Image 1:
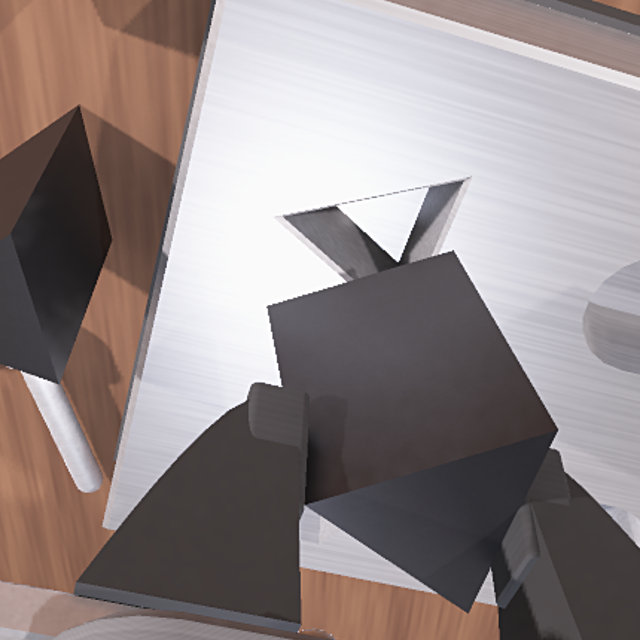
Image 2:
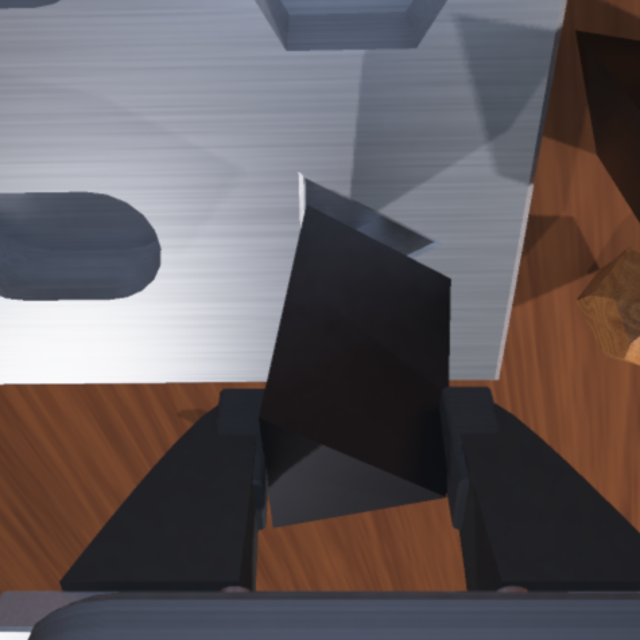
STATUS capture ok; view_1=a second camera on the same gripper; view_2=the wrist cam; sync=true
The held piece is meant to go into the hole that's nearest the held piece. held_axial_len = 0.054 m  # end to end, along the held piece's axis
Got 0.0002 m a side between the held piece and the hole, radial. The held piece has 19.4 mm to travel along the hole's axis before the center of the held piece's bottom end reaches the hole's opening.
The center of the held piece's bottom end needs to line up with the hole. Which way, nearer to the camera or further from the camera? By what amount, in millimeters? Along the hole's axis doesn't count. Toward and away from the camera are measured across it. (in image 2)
further, 5.5 mm
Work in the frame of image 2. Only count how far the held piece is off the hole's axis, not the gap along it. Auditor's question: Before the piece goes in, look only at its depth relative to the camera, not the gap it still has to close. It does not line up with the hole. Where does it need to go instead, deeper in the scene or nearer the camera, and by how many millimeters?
Deeper in the scene, 5.5 mm
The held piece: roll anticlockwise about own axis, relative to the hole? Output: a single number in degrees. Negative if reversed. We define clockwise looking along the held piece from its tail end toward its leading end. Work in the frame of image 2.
0.0
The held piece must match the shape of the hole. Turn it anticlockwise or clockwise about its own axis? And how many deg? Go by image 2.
0.0°
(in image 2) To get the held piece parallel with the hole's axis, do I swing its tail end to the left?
no
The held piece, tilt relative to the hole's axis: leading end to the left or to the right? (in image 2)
right
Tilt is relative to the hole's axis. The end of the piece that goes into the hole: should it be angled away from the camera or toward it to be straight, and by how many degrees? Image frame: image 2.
Away from the camera, 8.1°
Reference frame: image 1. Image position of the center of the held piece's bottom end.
[372, 323]
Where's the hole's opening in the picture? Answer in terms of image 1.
[382, 245]
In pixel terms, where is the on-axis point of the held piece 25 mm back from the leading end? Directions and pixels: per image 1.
[400, 400]
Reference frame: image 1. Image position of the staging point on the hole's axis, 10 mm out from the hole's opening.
[384, 273]
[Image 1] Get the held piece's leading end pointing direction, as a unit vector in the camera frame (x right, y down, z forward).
[-0.15, -0.52, 0.84]
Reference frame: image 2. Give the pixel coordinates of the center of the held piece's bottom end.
[355, 271]
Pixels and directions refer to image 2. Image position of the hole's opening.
[348, 245]
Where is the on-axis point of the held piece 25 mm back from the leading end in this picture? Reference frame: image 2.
[343, 357]
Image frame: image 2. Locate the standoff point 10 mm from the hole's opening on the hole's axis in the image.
[349, 268]
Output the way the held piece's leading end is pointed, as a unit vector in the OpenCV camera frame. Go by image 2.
[0.14, -0.72, 0.67]
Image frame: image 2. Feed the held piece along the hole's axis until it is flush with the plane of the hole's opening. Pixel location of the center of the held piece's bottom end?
[352, 225]
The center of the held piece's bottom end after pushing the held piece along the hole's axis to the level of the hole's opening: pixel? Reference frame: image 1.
[370, 266]
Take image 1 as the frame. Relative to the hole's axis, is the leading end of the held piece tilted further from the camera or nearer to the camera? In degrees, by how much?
further, 5.6°
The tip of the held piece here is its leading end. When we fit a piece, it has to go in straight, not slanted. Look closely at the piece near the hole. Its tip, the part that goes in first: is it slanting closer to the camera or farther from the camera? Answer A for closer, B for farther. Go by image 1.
B
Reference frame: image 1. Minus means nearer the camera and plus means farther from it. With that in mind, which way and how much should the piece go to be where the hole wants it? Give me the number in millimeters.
-5.0 mm
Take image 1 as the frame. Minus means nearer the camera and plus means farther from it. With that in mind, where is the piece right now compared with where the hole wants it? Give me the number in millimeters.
+5.0 mm
